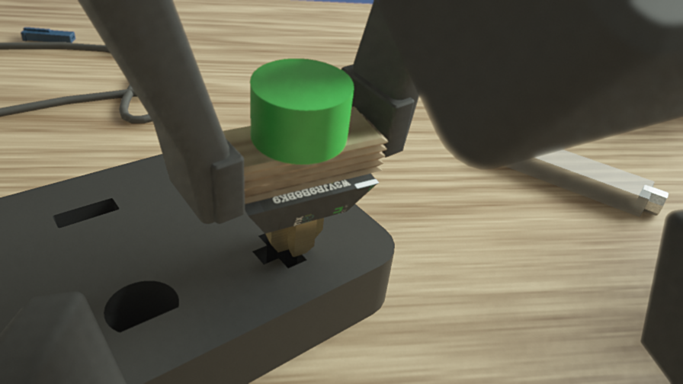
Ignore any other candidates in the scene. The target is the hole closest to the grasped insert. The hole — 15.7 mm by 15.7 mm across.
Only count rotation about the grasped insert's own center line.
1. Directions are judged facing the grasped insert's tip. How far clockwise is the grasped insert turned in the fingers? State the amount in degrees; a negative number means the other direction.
-10
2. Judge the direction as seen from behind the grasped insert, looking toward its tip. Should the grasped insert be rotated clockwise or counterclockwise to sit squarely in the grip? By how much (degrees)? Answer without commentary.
Counterclockwise, 10°
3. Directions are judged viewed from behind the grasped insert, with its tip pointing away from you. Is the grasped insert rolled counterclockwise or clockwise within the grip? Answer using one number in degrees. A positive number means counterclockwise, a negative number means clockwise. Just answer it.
-10
